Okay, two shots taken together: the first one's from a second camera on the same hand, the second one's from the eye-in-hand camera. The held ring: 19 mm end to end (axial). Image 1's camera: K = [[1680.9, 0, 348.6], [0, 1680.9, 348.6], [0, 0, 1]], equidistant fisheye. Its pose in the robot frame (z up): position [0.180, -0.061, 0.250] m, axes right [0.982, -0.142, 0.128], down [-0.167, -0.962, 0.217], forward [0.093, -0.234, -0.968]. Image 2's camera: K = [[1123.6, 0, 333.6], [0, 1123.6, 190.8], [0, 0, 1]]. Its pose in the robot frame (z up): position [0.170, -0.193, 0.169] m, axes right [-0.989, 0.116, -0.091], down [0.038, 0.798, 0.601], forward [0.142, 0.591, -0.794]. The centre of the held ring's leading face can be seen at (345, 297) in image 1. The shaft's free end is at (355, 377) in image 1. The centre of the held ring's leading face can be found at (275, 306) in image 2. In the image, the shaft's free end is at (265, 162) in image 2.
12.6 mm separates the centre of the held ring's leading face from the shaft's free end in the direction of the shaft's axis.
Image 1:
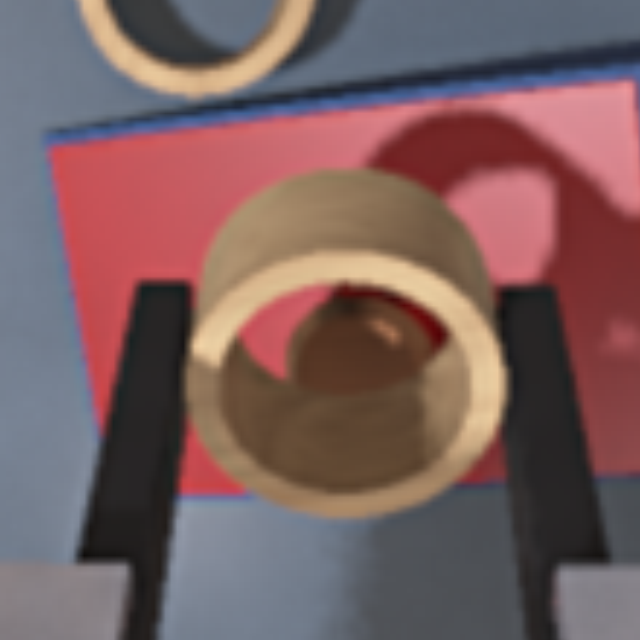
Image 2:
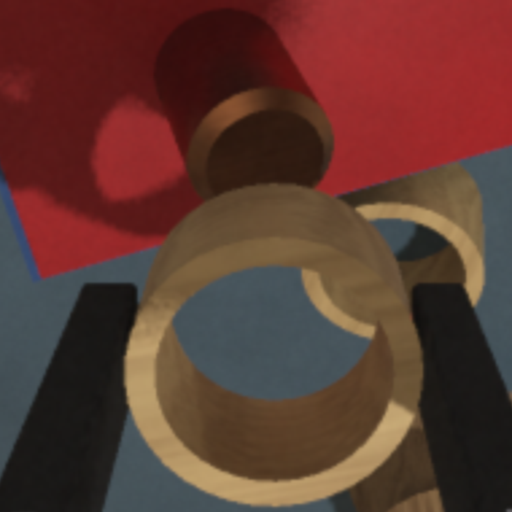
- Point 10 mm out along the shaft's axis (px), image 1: (333, 402)
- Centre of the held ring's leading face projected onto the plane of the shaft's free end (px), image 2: (250, 248)
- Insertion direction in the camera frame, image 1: [0.26, -0.26, 0.93]
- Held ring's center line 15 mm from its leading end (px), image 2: (275, 360)

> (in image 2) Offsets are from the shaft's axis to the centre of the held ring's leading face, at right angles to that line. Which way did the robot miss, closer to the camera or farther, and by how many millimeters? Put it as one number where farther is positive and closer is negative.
+12 mm

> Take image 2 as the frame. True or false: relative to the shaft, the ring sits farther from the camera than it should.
True

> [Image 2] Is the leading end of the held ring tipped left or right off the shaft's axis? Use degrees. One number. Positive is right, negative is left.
8

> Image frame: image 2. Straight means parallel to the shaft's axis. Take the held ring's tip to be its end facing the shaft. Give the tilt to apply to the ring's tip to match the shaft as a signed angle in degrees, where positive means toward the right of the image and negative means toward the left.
-8°
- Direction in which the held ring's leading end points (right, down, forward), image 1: [0.00, -0.53, 0.85]

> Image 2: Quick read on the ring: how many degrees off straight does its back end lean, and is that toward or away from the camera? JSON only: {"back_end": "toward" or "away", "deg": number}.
{"back_end": "toward", "deg": 20}
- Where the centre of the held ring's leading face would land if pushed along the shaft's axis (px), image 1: (373, 272)
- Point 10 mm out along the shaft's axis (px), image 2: (286, 205)
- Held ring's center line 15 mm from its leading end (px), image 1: (344, 370)

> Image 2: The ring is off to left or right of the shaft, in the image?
Left

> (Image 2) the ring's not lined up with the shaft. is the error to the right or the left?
to the left

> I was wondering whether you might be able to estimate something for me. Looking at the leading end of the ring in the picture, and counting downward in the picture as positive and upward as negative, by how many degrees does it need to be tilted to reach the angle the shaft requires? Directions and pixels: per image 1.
+16°
